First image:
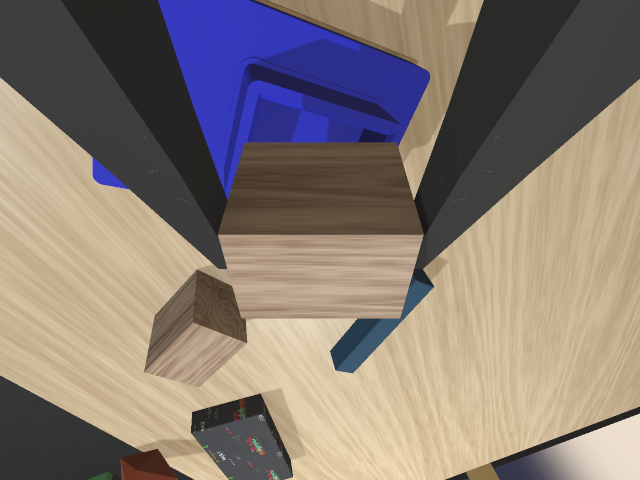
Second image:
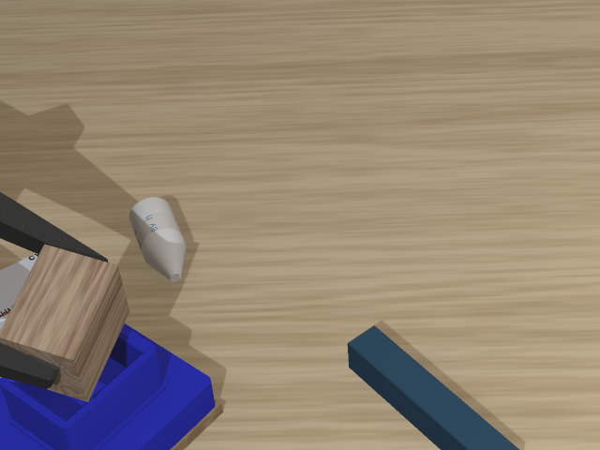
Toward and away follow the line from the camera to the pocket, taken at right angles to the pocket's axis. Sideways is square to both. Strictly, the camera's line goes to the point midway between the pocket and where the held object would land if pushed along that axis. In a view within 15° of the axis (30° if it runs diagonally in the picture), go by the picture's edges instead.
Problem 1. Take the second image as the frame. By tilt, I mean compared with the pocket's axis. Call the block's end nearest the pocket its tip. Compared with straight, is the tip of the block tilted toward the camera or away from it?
The tip is tilted 14° away from the camera.

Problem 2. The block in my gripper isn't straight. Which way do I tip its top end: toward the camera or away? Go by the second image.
Away from the camera.

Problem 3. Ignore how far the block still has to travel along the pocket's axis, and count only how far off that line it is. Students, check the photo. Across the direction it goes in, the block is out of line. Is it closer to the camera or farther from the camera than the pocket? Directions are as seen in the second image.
Closer

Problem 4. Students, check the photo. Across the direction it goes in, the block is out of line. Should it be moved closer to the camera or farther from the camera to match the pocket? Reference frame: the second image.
Farther

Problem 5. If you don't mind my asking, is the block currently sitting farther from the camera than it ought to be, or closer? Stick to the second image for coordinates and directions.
closer

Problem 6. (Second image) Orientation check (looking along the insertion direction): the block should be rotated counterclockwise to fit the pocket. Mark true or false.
False

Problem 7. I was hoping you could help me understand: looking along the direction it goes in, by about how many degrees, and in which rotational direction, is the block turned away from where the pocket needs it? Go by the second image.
20° counterclockwise

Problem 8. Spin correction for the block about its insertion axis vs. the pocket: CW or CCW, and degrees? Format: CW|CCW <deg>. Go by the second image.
CW 20
